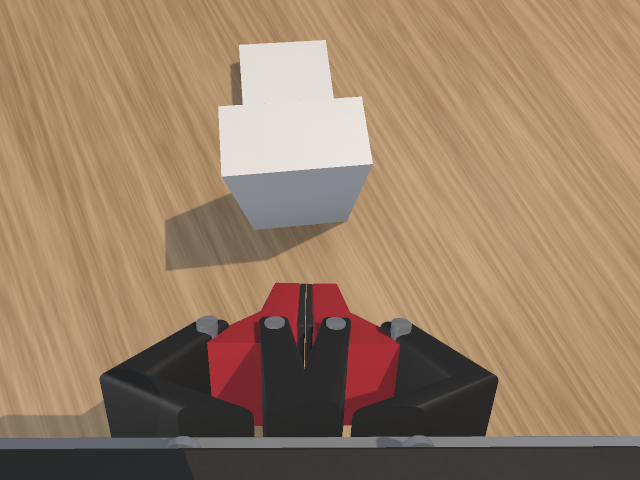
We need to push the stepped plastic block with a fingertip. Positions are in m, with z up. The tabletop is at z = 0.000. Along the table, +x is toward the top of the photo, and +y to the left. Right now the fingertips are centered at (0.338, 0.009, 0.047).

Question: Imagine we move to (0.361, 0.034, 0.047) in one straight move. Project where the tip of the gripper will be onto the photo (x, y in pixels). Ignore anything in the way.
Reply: (231, 245)

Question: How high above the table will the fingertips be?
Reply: 0.047 m

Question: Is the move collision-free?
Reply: Yes

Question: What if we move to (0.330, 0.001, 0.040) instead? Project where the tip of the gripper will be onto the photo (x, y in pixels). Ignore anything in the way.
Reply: (329, 341)

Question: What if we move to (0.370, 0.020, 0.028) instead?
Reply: (279, 234)

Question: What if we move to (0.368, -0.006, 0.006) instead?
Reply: (338, 250)
